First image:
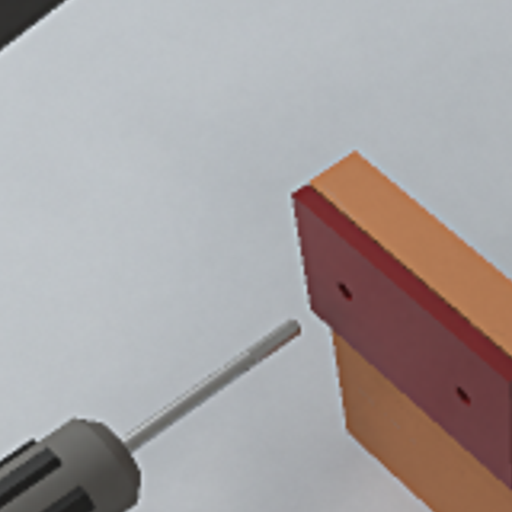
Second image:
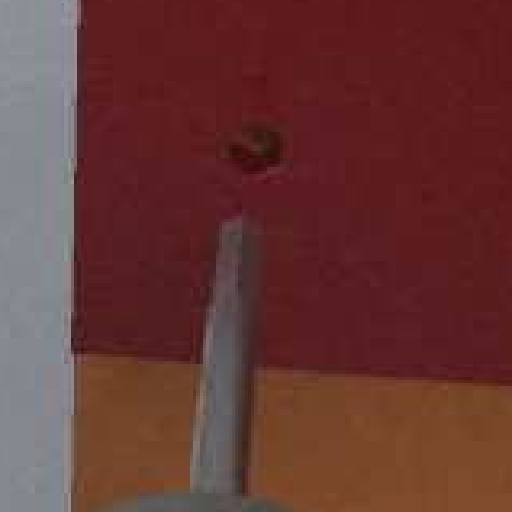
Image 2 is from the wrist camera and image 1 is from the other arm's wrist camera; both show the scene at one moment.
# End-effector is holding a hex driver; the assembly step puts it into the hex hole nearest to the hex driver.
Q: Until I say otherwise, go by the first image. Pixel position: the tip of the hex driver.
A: [296, 325]

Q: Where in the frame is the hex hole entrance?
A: [344, 291]

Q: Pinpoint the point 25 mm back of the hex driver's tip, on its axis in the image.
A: [179, 408]

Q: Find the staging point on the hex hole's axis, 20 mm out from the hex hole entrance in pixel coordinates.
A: [254, 355]

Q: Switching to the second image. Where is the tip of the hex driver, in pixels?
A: [241, 234]

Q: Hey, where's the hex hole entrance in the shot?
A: [255, 151]

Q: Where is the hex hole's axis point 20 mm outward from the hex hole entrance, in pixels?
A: [242, 306]

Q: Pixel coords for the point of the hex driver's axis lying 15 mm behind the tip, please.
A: [230, 362]

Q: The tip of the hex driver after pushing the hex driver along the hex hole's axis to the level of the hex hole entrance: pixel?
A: [248, 157]

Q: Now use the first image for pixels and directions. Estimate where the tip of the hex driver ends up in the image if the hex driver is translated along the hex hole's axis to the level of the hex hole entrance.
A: [343, 292]

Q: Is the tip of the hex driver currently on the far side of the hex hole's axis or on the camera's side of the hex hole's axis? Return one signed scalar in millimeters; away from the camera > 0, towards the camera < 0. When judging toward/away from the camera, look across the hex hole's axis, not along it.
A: 1

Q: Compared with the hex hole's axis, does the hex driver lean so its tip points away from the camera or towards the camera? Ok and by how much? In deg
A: 0°
